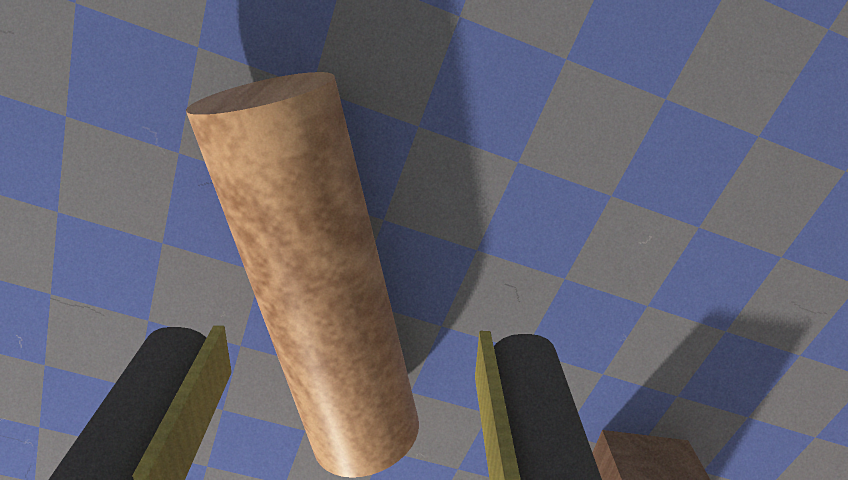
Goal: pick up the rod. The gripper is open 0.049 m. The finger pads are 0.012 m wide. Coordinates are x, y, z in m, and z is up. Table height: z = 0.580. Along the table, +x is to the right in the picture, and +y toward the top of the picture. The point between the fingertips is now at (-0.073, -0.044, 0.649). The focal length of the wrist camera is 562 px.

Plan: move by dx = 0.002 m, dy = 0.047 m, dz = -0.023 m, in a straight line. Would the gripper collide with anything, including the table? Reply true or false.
false

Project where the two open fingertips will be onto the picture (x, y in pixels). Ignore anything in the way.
(235, 80) and (486, 88)

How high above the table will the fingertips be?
0.046 m
